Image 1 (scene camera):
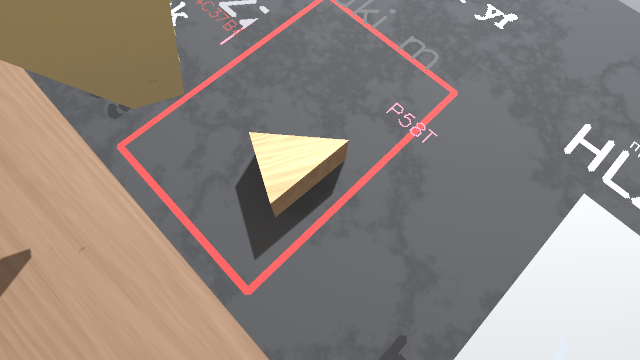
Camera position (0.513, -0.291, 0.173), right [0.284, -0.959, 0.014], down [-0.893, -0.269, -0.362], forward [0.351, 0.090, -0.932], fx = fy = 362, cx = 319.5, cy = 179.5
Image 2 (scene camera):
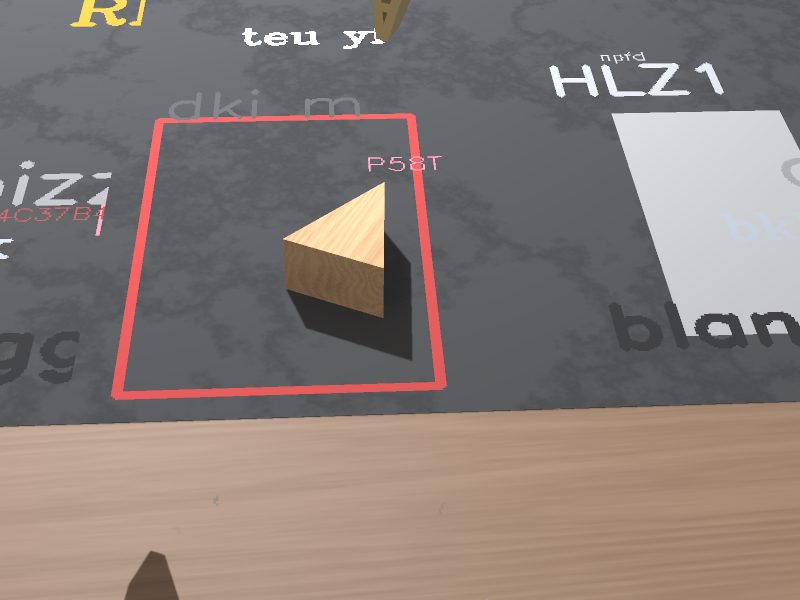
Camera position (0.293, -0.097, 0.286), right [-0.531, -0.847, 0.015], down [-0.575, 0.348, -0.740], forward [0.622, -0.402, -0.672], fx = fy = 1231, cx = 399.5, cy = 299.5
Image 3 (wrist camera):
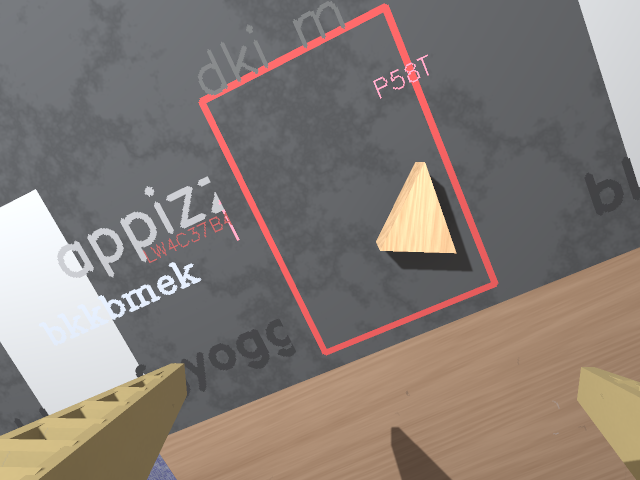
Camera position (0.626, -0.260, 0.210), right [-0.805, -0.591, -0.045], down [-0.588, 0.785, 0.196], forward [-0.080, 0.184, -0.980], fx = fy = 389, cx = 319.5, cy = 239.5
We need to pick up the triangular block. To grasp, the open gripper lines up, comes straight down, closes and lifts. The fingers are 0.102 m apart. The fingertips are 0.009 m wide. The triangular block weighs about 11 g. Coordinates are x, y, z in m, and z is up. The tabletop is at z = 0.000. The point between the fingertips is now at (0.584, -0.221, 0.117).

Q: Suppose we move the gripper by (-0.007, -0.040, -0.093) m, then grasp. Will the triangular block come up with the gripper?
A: No.

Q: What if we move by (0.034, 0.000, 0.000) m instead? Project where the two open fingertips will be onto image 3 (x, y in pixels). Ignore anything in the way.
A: (76, 305) and (475, 306)
